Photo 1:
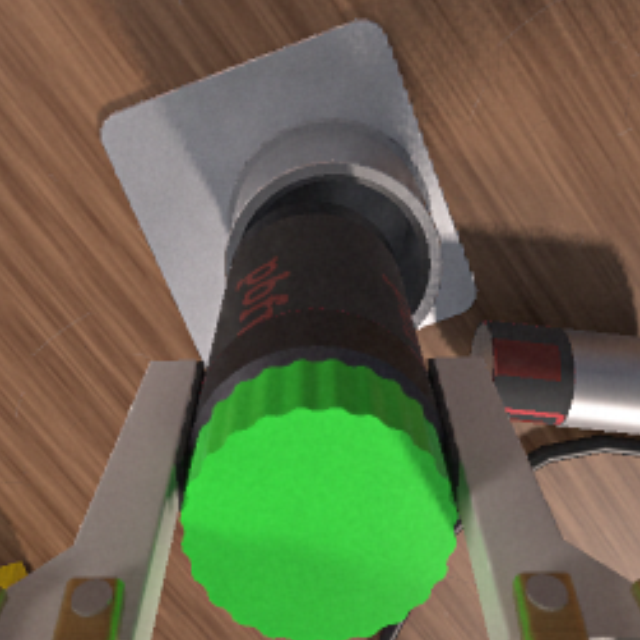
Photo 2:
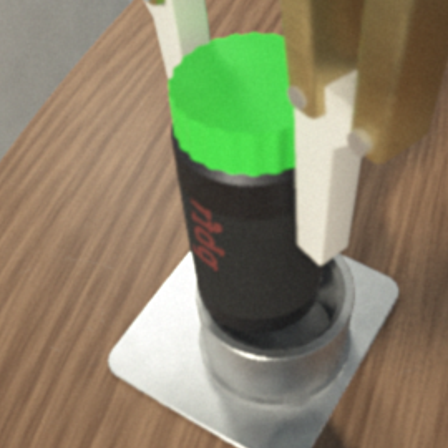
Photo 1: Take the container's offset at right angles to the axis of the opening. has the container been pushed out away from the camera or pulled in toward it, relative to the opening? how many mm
pushed out away from the camera, 2.6 mm
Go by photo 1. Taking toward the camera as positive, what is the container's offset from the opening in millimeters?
-2.6 mm
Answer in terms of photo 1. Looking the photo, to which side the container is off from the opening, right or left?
Left
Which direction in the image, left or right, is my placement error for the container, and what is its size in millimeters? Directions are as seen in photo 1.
Left, 4.8 mm
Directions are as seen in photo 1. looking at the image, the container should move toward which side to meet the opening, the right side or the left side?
the right side
